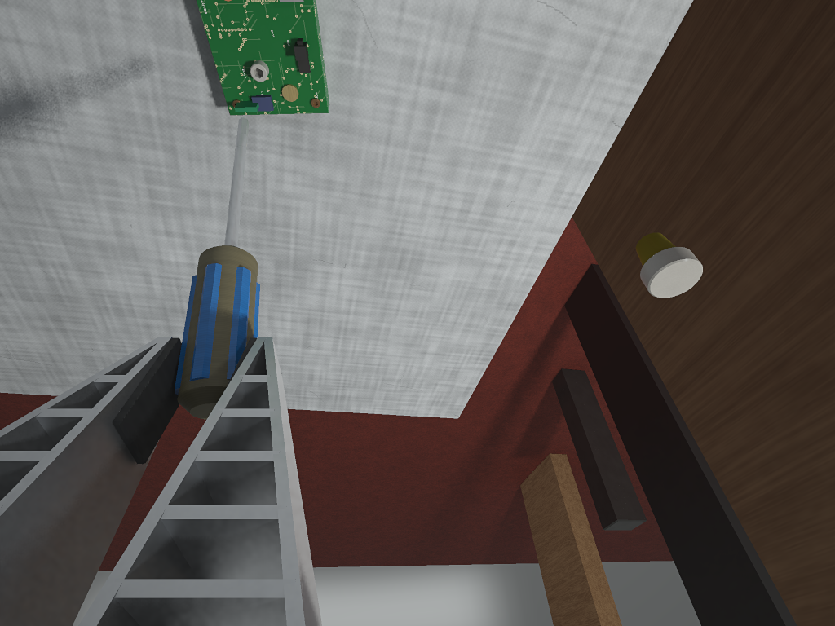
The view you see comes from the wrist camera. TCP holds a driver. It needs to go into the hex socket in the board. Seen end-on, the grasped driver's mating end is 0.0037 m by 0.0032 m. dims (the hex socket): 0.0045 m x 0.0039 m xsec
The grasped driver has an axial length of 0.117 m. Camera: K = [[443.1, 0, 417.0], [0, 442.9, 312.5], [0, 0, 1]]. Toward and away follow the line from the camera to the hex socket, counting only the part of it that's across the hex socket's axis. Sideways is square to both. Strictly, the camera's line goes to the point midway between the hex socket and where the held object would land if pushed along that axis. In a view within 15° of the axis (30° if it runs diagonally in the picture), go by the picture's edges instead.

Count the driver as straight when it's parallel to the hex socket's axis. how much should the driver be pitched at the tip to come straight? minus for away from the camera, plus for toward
-6°
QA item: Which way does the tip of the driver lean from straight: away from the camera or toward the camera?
The tip leans 6° toward the camera.
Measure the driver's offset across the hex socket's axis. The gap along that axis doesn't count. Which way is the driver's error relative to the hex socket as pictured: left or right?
Right
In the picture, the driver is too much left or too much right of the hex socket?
Too much right
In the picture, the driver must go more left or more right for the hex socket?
More left
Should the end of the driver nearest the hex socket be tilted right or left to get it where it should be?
right
